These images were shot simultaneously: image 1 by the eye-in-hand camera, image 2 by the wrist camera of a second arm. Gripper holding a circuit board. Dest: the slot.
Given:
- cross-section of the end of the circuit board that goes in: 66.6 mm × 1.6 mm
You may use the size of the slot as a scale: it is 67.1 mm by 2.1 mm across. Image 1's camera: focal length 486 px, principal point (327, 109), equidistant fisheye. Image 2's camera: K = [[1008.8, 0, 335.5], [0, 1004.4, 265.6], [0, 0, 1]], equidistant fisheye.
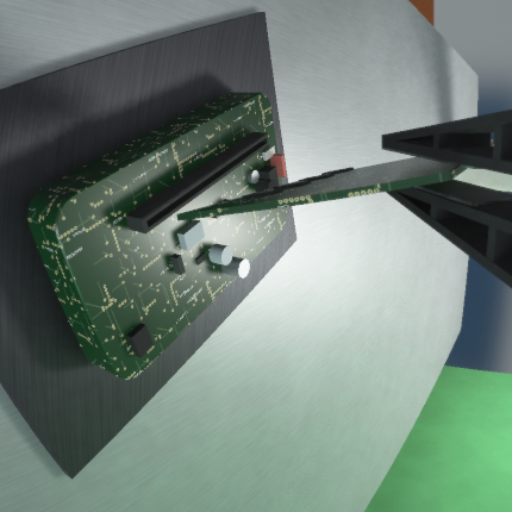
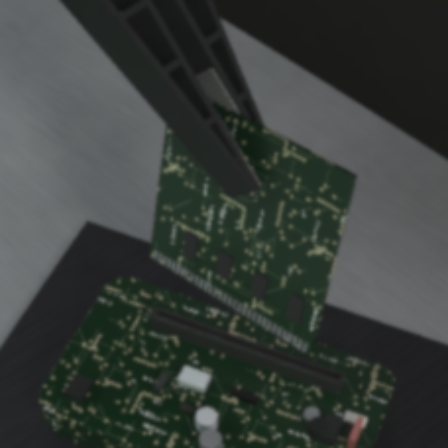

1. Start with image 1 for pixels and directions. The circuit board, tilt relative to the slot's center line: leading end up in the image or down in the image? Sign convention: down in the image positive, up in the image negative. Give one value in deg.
13
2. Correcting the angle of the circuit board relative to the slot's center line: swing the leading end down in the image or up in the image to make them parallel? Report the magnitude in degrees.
13° up
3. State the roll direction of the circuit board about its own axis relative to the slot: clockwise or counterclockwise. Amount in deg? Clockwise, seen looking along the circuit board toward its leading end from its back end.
17° clockwise
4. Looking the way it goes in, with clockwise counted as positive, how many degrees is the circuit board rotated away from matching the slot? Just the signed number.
+17
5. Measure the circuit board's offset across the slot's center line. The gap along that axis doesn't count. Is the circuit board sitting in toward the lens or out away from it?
in
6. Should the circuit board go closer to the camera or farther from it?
Farther
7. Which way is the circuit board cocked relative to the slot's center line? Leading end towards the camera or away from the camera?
away
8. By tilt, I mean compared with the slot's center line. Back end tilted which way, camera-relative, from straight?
Toward the camera.
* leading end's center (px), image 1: (256, 195)
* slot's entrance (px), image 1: (216, 176)
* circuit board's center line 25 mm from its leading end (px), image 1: (330, 183)
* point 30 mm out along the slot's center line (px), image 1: (296, 185)
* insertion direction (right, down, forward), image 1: [-0.91, -0.02, 0.41]
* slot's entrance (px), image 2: (246, 344)
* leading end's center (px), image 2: (227, 303)
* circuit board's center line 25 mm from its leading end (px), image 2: (238, 241)
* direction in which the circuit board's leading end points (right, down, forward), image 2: [-0.20, 0.79, 0.58]
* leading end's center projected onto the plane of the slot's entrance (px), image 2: (225, 339)
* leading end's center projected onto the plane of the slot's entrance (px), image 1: (203, 187)
